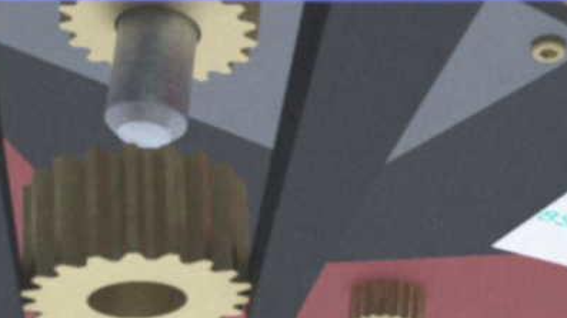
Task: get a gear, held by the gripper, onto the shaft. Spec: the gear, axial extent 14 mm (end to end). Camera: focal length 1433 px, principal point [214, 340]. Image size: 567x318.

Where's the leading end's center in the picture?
[134, 196]
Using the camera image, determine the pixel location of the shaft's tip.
[144, 134]
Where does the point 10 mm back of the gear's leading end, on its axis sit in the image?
[136, 270]
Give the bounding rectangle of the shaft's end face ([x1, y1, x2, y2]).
[117, 121, 170, 147]
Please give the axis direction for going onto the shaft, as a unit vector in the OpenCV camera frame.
[0.10, -0.93, 0.35]
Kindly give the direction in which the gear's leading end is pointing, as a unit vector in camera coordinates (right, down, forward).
[-0.04, -0.94, 0.35]
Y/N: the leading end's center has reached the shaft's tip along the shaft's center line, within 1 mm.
No
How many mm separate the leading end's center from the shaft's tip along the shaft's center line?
15.1 mm
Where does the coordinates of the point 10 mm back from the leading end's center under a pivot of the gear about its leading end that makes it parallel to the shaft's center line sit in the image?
[124, 270]
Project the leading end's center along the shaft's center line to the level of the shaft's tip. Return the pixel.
[148, 89]
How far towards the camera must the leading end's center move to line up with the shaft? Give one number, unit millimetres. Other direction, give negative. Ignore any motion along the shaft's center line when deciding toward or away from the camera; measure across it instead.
-12.1
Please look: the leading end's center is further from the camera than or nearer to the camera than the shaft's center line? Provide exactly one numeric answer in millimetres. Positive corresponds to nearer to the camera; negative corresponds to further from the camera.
+12.1
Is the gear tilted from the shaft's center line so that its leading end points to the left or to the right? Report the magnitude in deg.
8° left
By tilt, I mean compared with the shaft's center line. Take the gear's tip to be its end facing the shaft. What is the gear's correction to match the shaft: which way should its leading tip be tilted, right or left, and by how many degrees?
Right, 8 degrees
